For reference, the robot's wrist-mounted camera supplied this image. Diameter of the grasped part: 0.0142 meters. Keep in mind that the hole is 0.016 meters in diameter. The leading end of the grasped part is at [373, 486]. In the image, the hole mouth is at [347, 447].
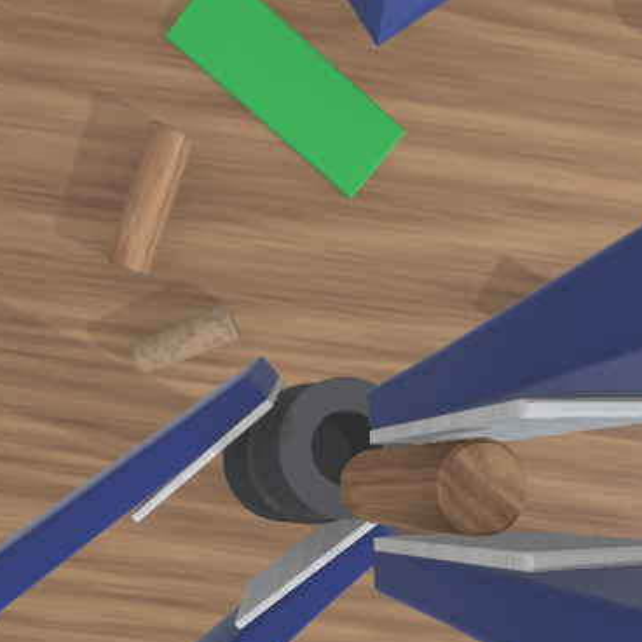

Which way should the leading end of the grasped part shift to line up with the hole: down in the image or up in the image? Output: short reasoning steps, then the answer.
Leading end at [373, 486], hole at [347, 447]
Gap along the axis ≈ 14.1 mm
Pushed straight in, it lands at [347, 487]
Its miss has a component of 39.4 px down in the image
Scale that way ≈ 4.8 px/mm
Offset = 39.4 / 4.8 = 8.2 mm
Final answer: Up
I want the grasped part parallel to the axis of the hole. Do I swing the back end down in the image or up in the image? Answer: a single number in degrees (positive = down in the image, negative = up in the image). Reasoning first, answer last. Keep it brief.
Leading end at [373, 486]
30 mm back along its center line: [440, 486]
If it were straight, that would be at [445, 482]
The difference has a component of 3.5 px down in the image
At about 6.3 px/mm, that's 3.5 / 6.3 = 0.6 mm
Its back end leans asin(0.6 / 30) = 1° that way, so its leading end points up in the image
Final answer: -1
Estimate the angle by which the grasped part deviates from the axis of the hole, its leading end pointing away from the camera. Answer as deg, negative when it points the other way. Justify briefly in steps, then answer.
Leading end at [373, 486]
30 mm back along its center line: [440, 486]
If it were straight, that would be at [445, 482]
The difference has a component of 6.1 px toward the camera
At about 5.71 px/mm, that's 6.1 / 5.71 = 1.1 mm
Its back end leans asin(1.1 / 30) = 2° that way, so its leading end points away from the camera
Final answer: 2
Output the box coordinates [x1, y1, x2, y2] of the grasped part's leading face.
[342, 453, 404, 519]
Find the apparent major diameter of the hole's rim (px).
76 px
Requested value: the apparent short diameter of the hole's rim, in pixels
71 px
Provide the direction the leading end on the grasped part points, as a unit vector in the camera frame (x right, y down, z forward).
[-0.25, 0.01, 0.97]
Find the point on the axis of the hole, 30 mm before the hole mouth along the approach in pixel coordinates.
[408, 437]
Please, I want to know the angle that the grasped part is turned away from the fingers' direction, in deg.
2°
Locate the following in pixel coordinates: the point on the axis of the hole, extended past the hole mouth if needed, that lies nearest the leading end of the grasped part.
[373, 443]
